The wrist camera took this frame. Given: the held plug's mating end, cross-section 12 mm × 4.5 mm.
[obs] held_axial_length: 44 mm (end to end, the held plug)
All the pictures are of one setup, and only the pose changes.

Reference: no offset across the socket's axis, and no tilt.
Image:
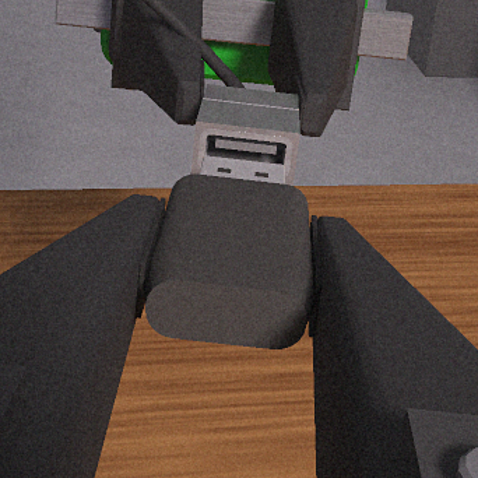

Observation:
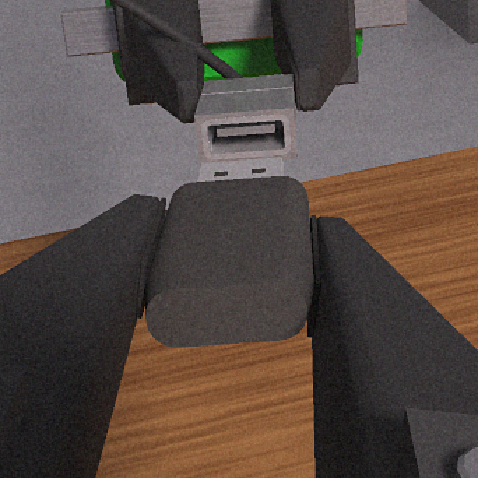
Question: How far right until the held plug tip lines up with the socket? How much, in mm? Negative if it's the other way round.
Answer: 0
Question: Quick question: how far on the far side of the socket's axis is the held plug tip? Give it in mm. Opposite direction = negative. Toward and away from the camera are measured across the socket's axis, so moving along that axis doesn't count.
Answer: 0
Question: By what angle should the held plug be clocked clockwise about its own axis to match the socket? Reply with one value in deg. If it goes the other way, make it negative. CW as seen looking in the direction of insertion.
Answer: 0
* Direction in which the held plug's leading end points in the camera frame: [0.01, -0.32, 0.95]
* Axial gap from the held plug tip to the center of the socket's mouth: 18 mm

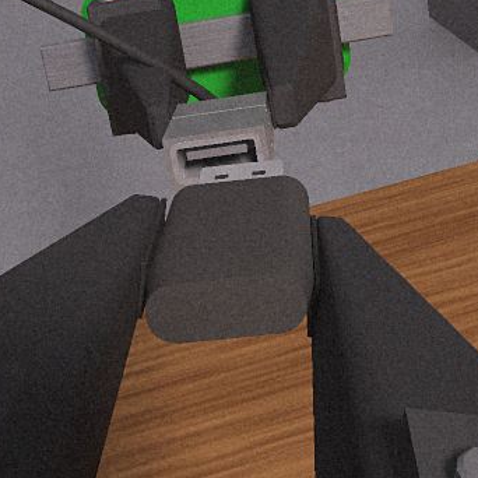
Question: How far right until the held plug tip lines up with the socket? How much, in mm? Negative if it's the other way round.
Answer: -4
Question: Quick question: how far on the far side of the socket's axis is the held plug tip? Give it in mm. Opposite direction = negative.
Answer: -1
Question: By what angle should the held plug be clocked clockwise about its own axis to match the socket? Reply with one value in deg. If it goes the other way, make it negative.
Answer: -2
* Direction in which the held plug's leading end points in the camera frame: [0.01, -0.30, 0.96]
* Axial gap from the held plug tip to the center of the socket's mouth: 11 mm

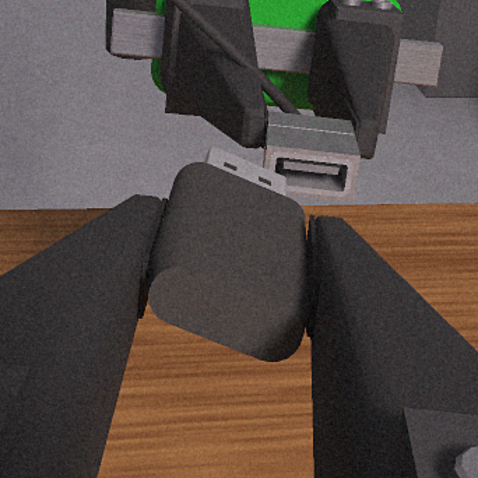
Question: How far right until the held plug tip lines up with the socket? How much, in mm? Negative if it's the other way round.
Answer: 11
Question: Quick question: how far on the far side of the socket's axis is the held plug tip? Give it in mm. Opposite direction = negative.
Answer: -8
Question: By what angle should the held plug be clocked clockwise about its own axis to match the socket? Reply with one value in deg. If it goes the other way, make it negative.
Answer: -17
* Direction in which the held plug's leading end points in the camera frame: [0.01, -0.32, 0.95]
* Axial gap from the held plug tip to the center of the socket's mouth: 25 mm

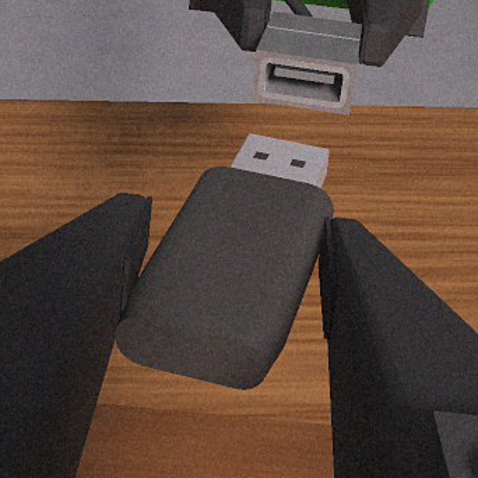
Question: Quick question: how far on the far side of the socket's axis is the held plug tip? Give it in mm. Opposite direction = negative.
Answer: 4
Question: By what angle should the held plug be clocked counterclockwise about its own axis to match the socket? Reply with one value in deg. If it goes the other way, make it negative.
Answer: -1
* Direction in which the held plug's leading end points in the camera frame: [0.25, -0.49, 0.83]
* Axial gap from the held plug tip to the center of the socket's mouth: 19 mm

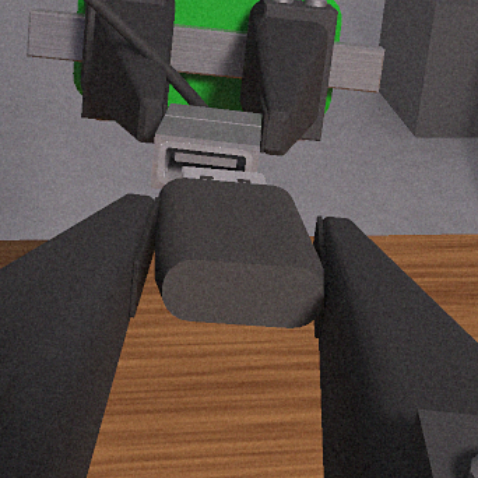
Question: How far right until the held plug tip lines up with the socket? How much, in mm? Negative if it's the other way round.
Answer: -3
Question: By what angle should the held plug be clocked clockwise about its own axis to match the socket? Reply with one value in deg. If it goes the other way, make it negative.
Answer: 0
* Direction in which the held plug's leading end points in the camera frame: [-0.10, -0.24, 0.97]
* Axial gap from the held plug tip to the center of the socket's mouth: 8 mm

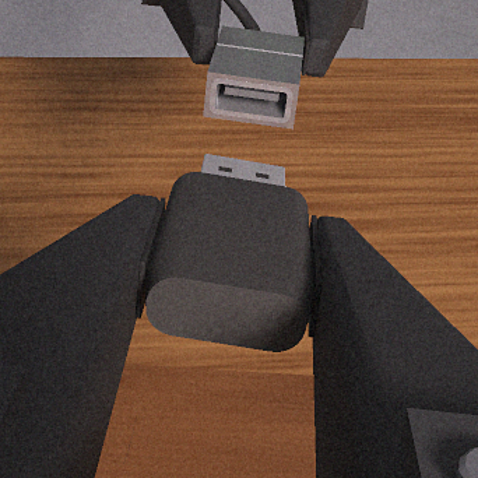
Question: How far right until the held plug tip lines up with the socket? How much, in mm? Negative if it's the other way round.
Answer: -1
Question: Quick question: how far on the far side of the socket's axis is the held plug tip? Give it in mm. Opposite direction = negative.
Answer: -3
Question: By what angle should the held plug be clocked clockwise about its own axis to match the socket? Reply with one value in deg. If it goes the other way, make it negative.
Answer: -3
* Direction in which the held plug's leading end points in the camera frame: [0.01, -0.32, 0.95]
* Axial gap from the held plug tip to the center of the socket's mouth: 31 mm
